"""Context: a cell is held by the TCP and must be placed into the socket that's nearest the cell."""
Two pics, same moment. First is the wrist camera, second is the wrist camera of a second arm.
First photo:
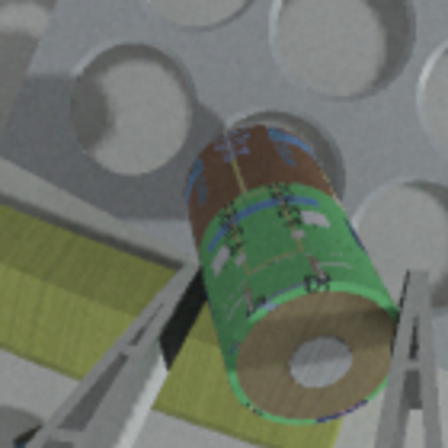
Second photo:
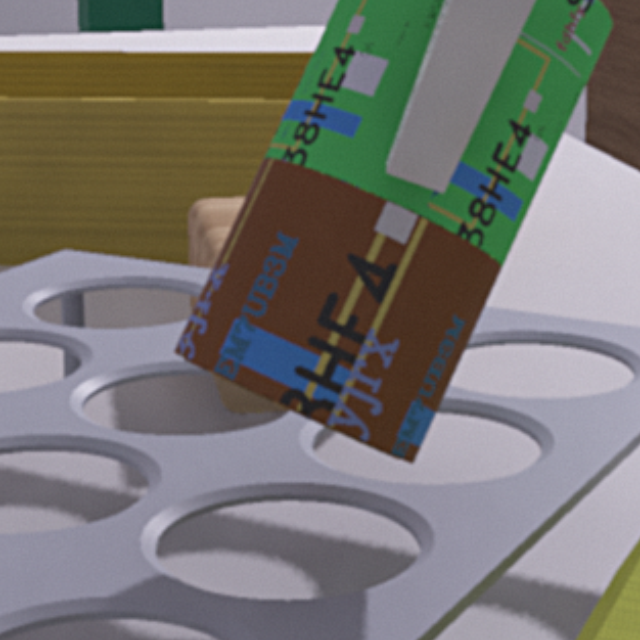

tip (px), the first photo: (253, 188)
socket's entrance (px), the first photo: (271, 178)
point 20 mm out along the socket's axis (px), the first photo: (259, 186)
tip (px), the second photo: (291, 409)
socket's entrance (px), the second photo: (287, 536)
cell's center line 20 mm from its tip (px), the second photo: (358, 264)
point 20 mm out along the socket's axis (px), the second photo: (285, 387)
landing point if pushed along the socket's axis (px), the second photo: (293, 541)
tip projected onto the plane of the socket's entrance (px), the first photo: (264, 181)
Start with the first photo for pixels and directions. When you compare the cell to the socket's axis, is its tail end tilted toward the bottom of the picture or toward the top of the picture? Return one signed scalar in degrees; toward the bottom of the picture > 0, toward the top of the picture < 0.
+24
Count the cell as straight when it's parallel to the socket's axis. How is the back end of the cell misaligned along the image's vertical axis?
Tilted down
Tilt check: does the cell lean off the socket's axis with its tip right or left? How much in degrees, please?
left, 18°
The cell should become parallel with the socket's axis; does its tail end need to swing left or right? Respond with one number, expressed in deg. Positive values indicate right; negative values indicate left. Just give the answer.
-18
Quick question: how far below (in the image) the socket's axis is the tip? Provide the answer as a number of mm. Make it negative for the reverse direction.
+0.9
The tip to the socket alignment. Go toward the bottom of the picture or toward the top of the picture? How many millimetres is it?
up, 0.9 mm
